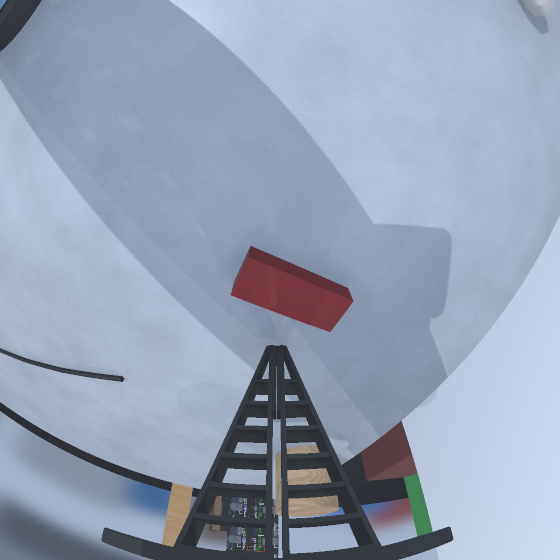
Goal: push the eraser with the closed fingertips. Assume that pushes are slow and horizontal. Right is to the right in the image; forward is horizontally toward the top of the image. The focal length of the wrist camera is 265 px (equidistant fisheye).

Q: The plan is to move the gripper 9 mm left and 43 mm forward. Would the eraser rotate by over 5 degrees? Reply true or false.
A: true

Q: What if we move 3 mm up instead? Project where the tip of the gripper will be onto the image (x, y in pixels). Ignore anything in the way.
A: (276, 354)

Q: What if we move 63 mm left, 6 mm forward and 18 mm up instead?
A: (152, 363)

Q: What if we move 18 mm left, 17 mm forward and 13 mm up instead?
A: (236, 345)

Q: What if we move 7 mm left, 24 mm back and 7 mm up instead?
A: (265, 387)
